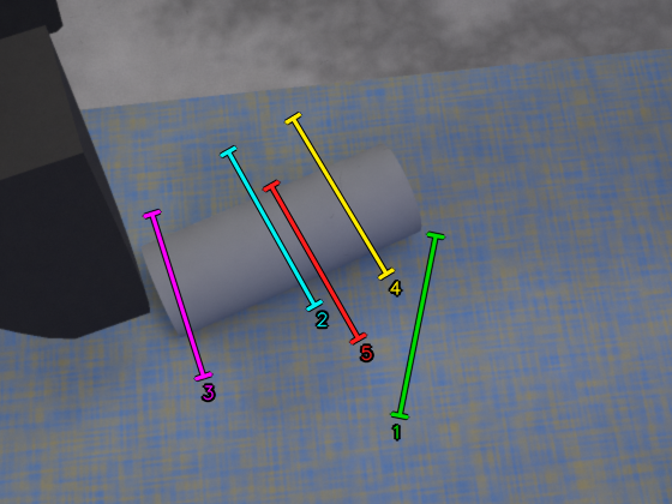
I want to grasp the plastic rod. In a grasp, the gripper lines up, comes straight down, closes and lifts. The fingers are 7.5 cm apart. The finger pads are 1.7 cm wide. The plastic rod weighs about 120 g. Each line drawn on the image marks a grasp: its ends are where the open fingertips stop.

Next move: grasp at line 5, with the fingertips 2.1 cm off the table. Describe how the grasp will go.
It's held firmly, and lifts cleanly.
